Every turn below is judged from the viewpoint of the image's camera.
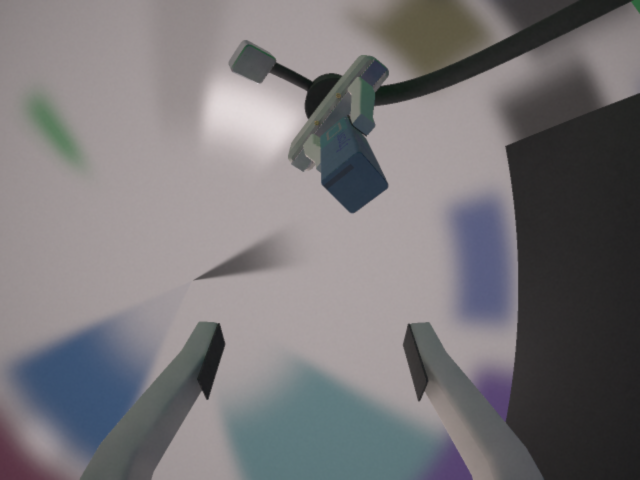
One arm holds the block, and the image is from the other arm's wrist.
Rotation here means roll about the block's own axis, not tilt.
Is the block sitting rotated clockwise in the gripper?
yes
